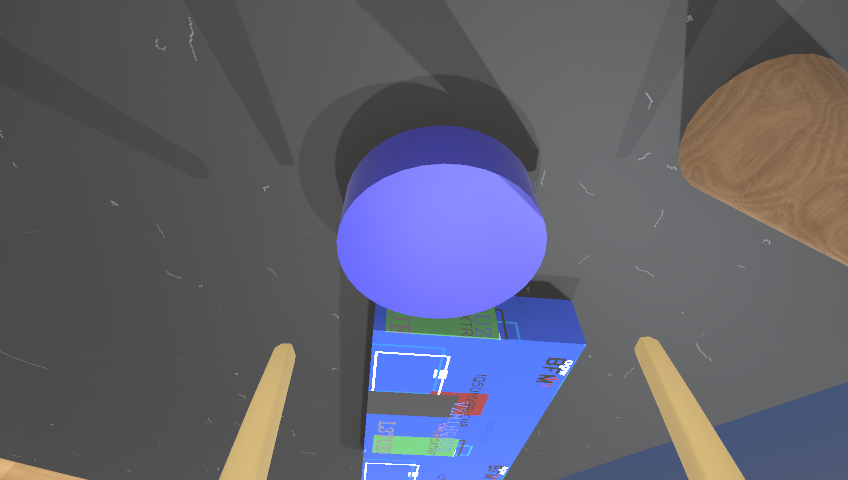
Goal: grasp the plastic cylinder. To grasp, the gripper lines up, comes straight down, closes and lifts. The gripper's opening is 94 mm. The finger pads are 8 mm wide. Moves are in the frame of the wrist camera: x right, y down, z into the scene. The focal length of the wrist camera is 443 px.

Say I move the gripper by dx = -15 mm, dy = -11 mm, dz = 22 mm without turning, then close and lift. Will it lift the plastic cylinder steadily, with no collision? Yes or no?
No

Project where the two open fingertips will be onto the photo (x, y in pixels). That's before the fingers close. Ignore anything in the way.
(266, 299) and (556, 294)
